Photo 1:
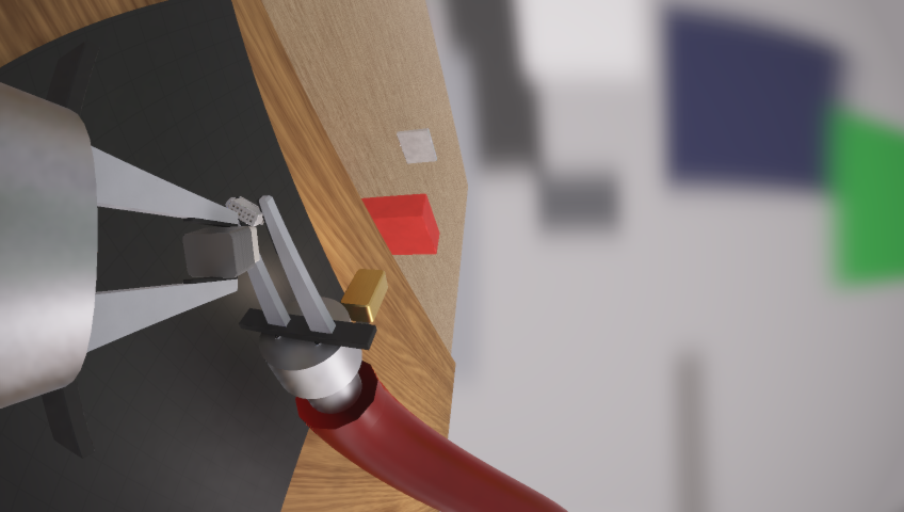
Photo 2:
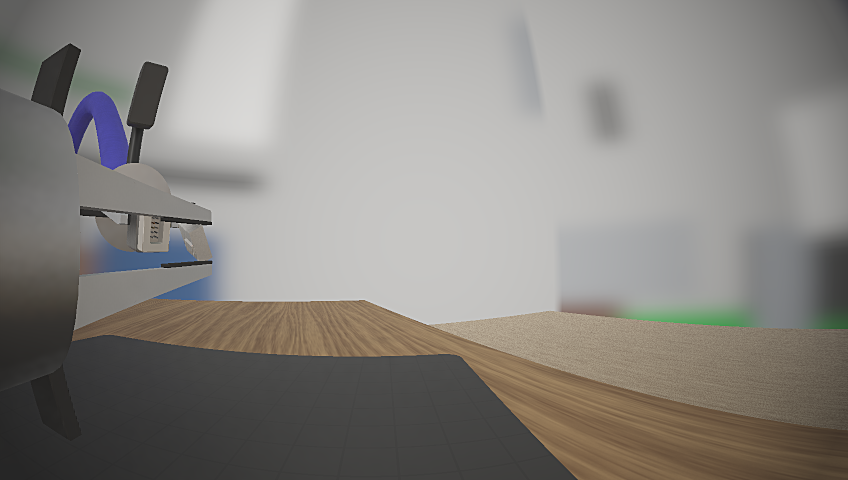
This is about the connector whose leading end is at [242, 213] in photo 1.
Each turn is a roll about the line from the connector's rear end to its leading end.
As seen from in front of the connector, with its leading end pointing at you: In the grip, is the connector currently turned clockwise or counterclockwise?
clockwise
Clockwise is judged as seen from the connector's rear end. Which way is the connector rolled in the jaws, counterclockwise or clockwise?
counterclockwise
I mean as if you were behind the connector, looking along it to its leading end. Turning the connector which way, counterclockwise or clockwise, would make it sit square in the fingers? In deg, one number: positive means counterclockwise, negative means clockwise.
-31
